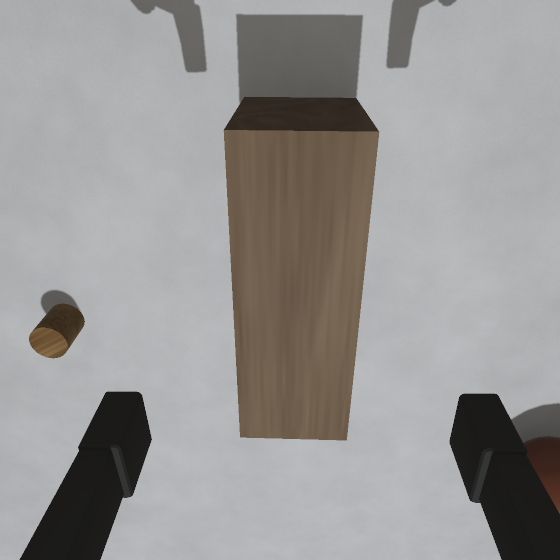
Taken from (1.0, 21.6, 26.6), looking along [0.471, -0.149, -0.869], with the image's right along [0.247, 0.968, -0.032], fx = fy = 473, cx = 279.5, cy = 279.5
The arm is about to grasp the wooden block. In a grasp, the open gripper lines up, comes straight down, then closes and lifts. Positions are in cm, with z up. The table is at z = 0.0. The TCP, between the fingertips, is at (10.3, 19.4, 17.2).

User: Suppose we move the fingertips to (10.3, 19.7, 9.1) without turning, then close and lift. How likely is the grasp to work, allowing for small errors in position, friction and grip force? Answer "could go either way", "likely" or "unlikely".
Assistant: unlikely

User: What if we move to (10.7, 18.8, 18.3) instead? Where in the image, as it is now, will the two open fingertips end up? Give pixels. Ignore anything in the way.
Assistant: (117, 461) and (440, 465)

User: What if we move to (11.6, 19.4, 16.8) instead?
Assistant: (167, 436) and (452, 438)

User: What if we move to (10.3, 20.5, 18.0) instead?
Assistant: (178, 433) and (507, 436)

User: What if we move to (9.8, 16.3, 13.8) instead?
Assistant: (85, 345) and (327, 346)

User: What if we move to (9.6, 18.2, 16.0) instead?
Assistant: (111, 374) and (396, 376)

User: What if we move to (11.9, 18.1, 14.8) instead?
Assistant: (149, 402) and (395, 403)
